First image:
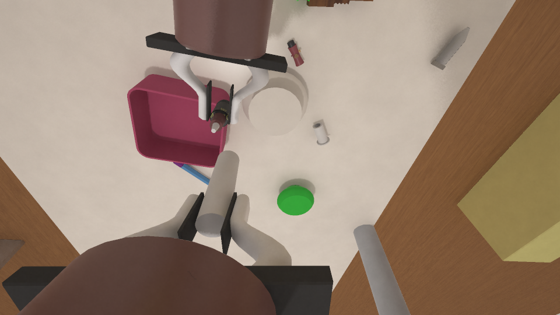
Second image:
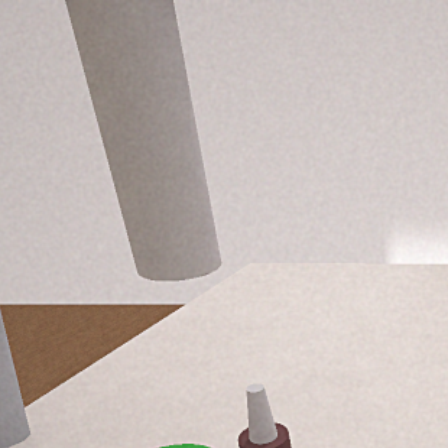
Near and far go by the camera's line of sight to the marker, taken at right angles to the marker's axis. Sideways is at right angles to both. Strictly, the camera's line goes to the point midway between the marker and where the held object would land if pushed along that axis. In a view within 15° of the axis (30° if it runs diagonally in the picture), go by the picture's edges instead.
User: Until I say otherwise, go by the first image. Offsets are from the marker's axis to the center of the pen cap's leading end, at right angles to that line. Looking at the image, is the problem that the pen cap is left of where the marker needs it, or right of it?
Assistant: It's right of it.
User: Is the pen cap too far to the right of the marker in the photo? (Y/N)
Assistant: Y
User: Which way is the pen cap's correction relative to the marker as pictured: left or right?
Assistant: Left
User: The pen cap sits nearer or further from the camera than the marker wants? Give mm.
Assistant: Further, 8 mm.
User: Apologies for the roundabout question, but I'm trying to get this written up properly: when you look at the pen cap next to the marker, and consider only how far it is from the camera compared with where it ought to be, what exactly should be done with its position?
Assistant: Move it closer to the camera
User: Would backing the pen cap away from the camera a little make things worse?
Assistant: Yes
